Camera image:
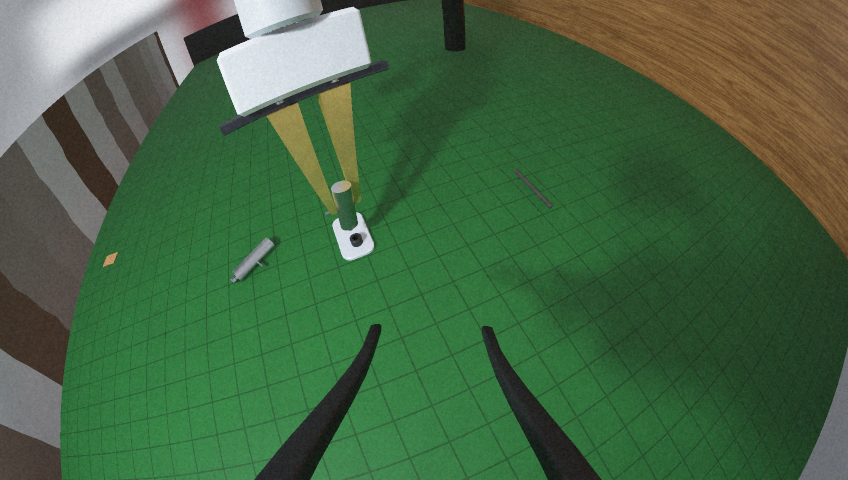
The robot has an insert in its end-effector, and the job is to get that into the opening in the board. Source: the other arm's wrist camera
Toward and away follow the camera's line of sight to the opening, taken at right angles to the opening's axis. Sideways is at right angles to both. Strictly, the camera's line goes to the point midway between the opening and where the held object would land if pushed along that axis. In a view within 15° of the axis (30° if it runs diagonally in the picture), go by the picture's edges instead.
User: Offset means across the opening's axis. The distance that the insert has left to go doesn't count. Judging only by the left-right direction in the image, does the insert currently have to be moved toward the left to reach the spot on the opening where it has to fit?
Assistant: No
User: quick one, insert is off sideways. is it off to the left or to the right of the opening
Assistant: to the left
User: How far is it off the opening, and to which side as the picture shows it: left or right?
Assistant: 1.5 mm to the left
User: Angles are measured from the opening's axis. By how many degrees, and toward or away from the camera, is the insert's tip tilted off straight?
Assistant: 10 degrees, away from the camera.
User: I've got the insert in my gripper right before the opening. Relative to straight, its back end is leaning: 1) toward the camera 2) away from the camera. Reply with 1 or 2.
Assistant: 1
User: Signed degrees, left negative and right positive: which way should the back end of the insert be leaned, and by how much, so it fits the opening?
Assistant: -4°
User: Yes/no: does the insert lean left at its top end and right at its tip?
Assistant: no
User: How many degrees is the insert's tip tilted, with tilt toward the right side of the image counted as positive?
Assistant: -4°
